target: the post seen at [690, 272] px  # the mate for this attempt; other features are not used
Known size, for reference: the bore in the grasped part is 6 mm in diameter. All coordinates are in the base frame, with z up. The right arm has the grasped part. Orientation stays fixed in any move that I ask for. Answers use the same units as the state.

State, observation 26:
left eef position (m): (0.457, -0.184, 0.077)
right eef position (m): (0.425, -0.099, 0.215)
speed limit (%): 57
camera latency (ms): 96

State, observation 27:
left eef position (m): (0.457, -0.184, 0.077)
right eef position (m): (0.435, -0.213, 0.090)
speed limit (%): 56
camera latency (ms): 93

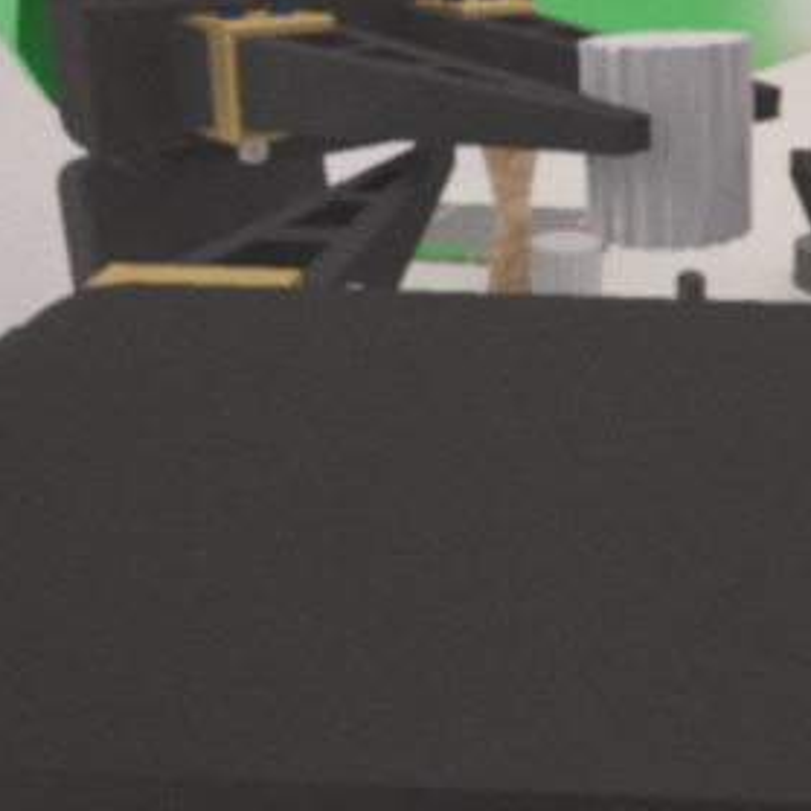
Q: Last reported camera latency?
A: 93 ms
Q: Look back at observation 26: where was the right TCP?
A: (0.425, -0.099, 0.215)
